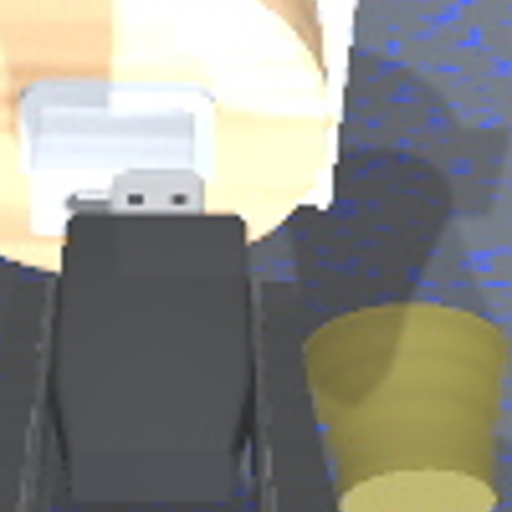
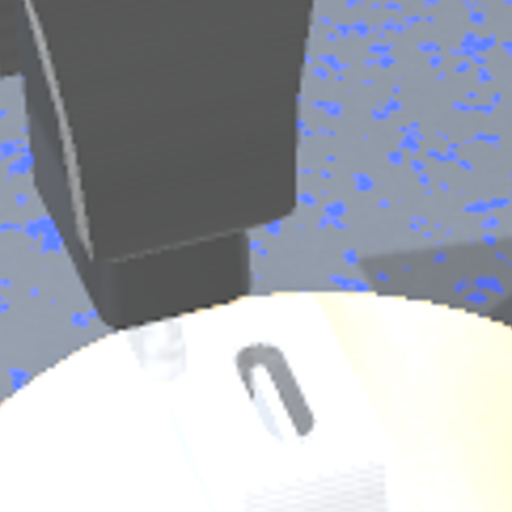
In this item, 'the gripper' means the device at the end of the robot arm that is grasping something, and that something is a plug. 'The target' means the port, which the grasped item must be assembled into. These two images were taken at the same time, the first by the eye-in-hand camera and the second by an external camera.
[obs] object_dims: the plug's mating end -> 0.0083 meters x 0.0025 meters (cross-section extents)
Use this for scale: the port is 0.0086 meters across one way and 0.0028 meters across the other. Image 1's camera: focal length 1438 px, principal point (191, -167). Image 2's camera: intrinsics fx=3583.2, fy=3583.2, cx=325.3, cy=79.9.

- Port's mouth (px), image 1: (113, 204)
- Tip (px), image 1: (158, 180)
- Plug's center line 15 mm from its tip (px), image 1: (154, 323)
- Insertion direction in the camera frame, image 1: [0.00, -0.57, 0.83]
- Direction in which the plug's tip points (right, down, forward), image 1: [0.00, -0.57, 0.83]
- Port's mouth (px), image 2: (274, 391)
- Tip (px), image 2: (149, 340)
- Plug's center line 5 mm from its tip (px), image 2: (143, 269)
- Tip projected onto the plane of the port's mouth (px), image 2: (152, 371)
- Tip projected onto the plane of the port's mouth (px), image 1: (158, 161)
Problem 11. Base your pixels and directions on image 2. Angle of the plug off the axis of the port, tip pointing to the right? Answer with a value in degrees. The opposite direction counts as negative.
0
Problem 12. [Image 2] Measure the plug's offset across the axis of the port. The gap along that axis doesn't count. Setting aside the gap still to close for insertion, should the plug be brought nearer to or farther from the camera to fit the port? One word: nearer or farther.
nearer
